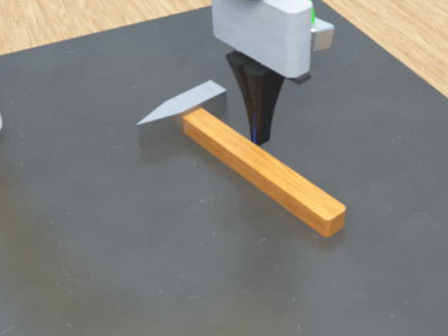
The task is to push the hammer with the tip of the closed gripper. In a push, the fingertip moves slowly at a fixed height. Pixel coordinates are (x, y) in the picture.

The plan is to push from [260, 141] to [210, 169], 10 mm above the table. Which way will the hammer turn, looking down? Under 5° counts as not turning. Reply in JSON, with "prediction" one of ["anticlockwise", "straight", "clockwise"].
{"prediction": "clockwise"}
